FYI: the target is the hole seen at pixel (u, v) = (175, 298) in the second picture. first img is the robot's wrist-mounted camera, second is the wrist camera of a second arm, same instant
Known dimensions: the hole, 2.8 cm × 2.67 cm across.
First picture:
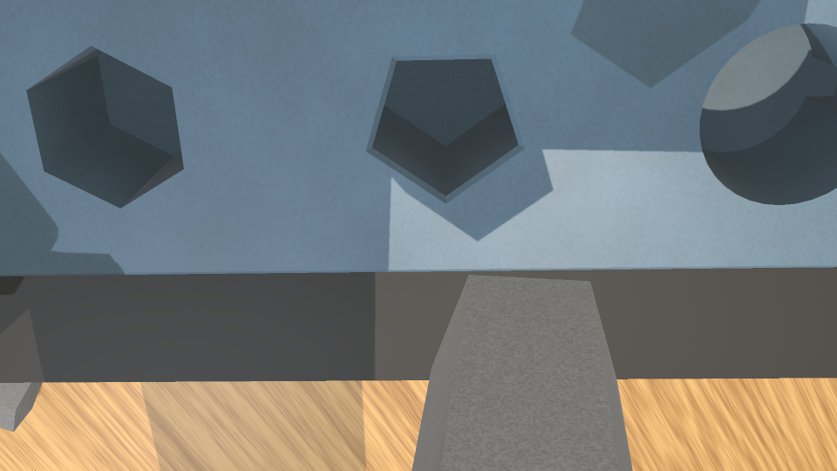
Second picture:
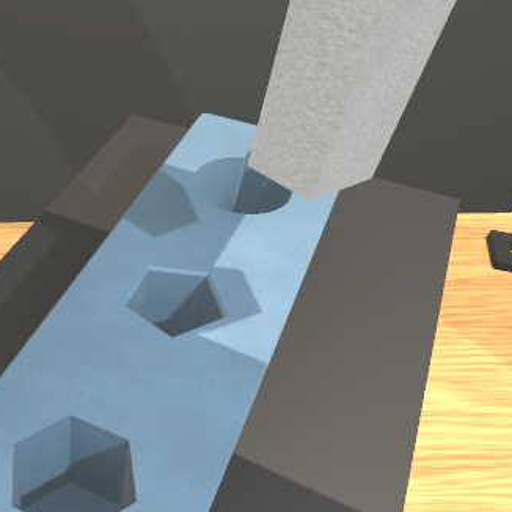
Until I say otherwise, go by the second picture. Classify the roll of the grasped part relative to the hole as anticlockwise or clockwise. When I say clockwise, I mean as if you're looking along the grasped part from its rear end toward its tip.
Clockwise
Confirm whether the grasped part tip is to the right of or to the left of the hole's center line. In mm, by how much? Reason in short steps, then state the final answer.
Tip at (308, 159), hole at (175, 298)
Gap along the axis ≈ 44.5 mm
Pushed straight in, it lands at (260, 298)
Its miss has a component of 82.3 px to the right
Scale that way ≈ 3.5 px/mm
Offset = 82.3 / 3.5 = 23.5 mm
=> Right, 23.5 mm
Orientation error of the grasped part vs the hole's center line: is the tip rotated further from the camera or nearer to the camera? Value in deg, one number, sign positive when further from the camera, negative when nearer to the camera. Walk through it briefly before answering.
Tip at (308, 159)
30 mm back along its center line: (355, 26)
If it were straight, that would be at (356, 19)
The difference has a component of 5.6 px nearer to the camera
At about 2.01 px/mm, that's 5.6 / 2.01 = 2.8 mm
Its rear end leans asin(2.8 / 30) = 5° that way, so its tip points further from the camera
=> 5
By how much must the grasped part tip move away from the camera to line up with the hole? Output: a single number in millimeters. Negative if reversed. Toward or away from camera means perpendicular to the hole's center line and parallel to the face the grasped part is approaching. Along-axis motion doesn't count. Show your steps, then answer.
The second picture: tip at (308, 159), hole at (175, 298)
The first picture: tip at (524, 348), hole at (444, 124)
Let g be the gap along the axis, d the offset away from the second picture's camera, and s the offset to the right in the second picture
s ≈ 23.5 mm
In the second picture it looks 36.5 mm out along the axis: 0.73 g + 0.68 d - 0.06 s = 36.5
In the first picture it looks 11.8 mm across the axis (right is positive): 0.99 d + 0.16 s = 11.8
Solving: g = 44.4 mm, d = 8.1 mm
=> -8.1
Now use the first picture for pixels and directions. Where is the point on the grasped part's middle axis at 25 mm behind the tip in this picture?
(524, 460)
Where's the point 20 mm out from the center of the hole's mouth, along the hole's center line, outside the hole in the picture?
(444, 156)
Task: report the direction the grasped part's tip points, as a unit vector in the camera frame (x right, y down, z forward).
[0.12, -0.41, 0.90]
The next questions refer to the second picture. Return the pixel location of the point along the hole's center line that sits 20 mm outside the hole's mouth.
(185, 243)
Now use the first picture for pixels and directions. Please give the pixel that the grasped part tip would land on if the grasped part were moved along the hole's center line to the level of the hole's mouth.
(504, 231)
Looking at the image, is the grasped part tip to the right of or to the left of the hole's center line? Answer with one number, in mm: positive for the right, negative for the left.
9.3
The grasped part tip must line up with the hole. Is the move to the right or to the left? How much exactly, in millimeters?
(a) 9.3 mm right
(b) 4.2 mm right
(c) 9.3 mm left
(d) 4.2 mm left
c
